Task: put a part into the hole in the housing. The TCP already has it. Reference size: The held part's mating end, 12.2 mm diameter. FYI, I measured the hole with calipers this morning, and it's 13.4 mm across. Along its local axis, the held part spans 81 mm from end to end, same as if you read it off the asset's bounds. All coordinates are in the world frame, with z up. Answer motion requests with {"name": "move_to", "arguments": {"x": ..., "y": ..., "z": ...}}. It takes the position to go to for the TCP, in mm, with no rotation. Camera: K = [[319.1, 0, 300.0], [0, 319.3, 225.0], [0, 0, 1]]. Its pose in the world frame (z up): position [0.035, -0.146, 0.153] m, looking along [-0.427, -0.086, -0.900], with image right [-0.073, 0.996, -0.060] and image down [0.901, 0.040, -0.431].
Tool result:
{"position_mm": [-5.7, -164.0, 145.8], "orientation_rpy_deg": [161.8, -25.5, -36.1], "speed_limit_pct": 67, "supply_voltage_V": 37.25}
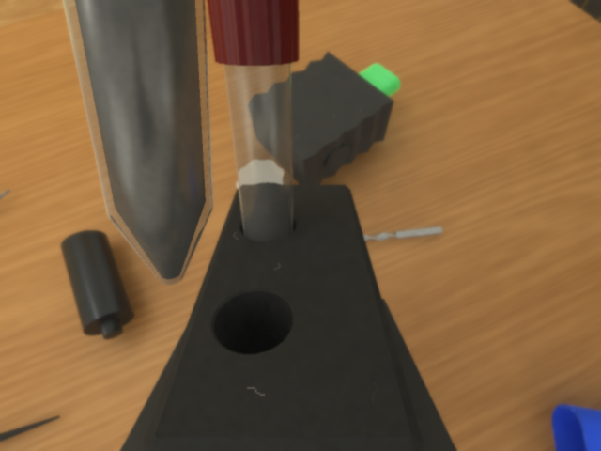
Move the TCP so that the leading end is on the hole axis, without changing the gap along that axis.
{"name": "move_to", "arguments": {"x": -9.1, "y": -154.0, "z": 143.6}}

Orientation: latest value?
[161.8, -25.5, -36.1]
